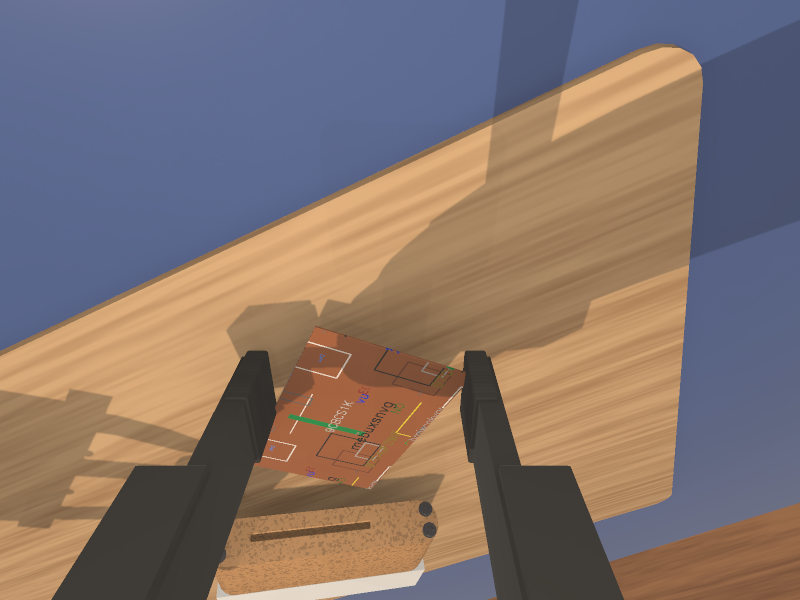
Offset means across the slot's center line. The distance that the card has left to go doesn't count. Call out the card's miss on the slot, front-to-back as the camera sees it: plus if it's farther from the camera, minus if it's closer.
+6.4 mm

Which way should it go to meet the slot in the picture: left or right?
Right

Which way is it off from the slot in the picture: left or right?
Left

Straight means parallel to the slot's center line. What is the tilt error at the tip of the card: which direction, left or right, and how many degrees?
Left, 17°

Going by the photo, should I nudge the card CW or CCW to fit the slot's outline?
Nudge it 9° CCW.

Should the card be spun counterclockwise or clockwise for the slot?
Counterclockwise

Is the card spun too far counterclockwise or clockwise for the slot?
Clockwise
